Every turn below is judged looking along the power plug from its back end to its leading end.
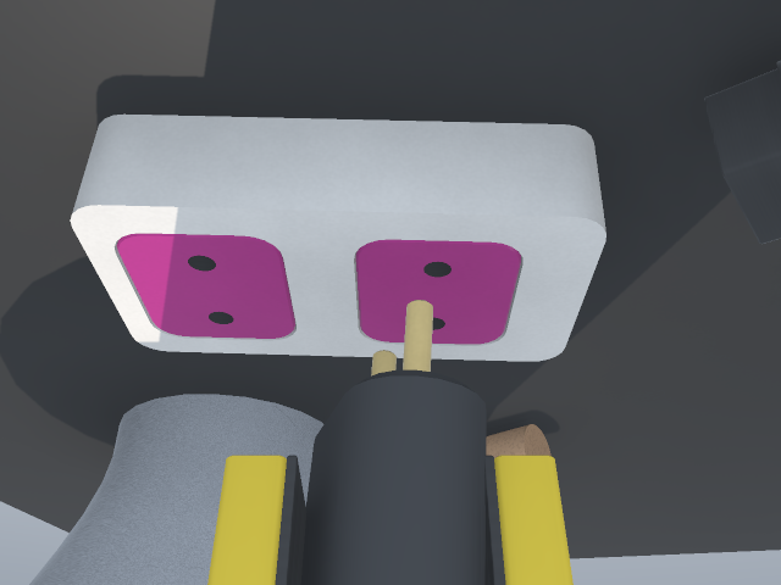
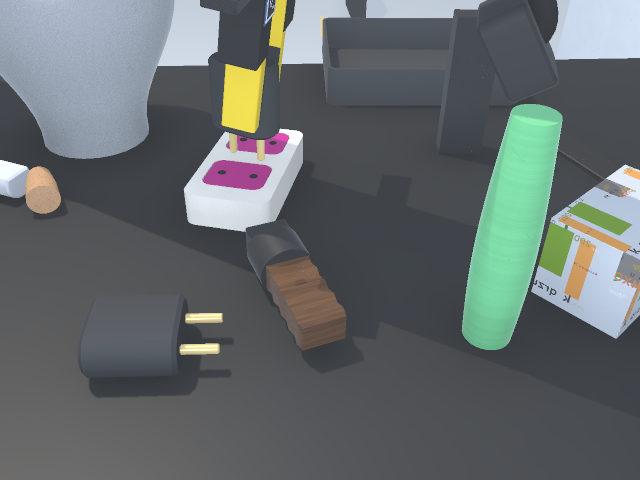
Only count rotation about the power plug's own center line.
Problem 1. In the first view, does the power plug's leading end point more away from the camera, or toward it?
away
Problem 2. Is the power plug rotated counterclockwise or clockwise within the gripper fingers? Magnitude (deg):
clockwise, 18°
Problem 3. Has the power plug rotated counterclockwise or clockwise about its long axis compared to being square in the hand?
clockwise
